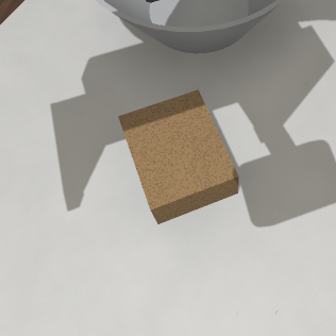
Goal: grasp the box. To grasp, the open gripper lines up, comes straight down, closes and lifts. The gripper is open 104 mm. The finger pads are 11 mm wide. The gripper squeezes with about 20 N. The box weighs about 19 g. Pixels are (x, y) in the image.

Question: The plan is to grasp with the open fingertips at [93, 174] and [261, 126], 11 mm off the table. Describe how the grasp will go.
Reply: It's held firmly, and lifts cleanly.
